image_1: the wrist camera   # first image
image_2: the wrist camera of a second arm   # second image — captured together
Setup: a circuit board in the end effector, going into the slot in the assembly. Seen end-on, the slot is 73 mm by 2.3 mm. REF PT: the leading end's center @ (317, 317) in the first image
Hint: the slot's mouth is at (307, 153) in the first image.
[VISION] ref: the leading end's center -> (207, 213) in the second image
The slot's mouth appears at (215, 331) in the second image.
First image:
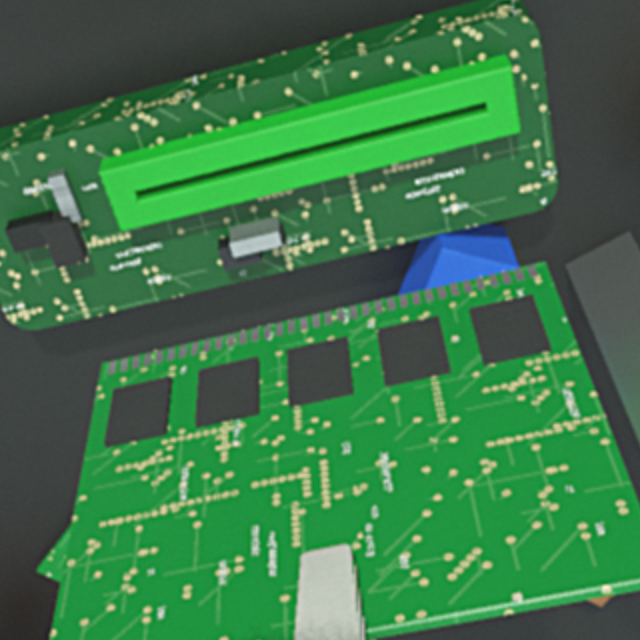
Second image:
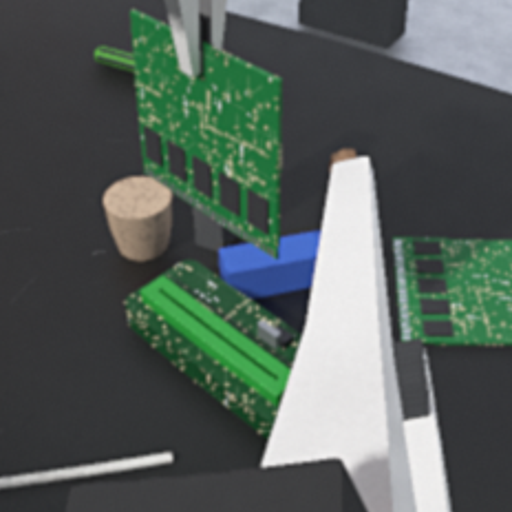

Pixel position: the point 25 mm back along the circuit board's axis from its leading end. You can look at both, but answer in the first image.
(324, 409)
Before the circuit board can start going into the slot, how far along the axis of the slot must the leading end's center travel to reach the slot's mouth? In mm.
64 mm
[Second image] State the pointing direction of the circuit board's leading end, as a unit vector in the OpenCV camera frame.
[-0.05, 0.80, 0.59]
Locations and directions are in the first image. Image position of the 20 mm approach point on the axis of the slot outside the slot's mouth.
(310, 196)
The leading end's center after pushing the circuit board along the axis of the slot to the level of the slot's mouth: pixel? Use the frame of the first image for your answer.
(306, 153)
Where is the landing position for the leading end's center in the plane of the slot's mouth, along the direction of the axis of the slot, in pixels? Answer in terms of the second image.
(215, 331)
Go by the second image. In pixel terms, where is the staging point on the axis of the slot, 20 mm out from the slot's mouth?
(212, 297)
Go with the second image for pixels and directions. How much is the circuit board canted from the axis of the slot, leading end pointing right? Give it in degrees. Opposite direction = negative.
0
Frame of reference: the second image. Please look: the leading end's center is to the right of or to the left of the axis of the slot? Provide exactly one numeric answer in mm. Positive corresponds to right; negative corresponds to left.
0
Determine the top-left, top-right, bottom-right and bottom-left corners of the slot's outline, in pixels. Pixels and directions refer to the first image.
(138, 190), (482, 103), (484, 114), (141, 200)
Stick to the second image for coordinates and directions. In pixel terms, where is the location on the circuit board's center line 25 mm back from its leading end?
(204, 156)
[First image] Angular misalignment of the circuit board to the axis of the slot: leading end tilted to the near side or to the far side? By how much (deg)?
0°
